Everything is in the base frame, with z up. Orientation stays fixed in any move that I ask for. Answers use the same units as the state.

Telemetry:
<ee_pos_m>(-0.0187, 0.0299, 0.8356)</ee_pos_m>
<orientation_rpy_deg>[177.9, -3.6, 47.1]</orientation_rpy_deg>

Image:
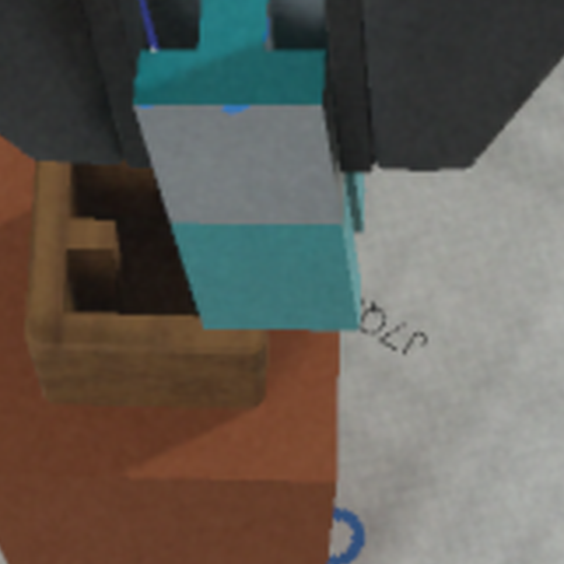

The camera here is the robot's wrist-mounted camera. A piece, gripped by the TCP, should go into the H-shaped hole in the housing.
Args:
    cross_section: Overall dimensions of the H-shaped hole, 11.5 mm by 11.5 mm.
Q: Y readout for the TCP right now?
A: 0.0299 m

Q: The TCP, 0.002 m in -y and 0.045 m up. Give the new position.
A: (-0.0187, 0.0279, 0.8806)
